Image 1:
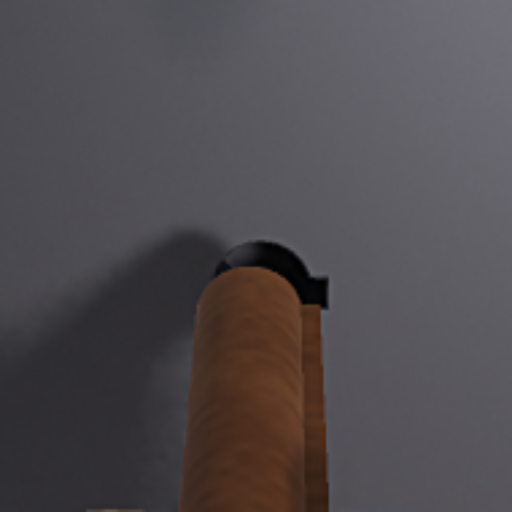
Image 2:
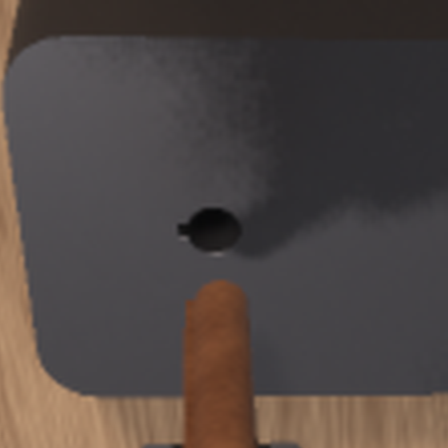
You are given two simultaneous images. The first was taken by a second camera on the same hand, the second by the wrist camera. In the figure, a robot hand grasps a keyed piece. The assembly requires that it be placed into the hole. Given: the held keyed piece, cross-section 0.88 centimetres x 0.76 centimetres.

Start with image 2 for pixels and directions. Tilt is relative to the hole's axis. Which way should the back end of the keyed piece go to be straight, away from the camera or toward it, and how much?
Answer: Away from the camera, 9.5 degrees.

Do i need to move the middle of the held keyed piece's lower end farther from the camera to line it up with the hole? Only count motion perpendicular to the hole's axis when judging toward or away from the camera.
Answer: No

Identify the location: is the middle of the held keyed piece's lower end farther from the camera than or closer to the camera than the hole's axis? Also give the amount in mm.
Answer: Farther, 2 mm

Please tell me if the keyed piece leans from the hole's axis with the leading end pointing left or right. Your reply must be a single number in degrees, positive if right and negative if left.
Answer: -0.2
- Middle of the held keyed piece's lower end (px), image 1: (249, 313)
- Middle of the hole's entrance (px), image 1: (261, 292)
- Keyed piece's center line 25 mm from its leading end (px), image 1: (243, 479)
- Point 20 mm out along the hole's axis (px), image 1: (260, 358)
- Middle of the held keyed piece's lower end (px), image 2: (221, 303)
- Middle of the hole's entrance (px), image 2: (213, 231)
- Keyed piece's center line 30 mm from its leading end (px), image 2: (224, 414)
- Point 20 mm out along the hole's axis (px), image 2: (215, 313)
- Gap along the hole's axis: 15 mm
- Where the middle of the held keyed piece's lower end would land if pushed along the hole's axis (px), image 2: (219, 242)
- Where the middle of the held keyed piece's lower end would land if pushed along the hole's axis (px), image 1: (250, 267)
